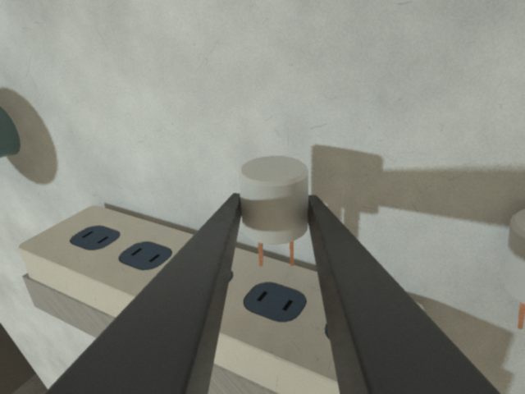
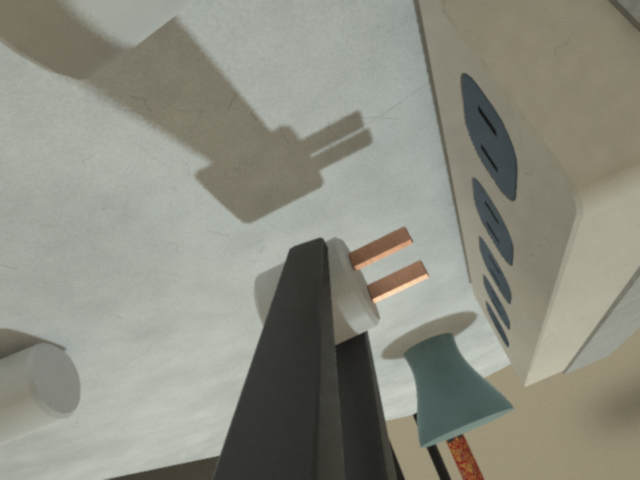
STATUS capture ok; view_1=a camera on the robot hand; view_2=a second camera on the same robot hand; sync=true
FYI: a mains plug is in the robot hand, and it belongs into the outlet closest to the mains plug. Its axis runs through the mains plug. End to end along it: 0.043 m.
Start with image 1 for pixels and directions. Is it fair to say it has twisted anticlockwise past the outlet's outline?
Yes
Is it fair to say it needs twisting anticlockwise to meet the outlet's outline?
No
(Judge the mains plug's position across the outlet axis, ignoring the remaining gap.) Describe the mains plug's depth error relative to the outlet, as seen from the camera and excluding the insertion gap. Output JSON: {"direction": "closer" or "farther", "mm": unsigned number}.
{"direction": "farther", "mm": 0.7}
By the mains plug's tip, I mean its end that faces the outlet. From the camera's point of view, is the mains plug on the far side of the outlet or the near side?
The far side
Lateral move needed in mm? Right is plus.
-1.5 mm
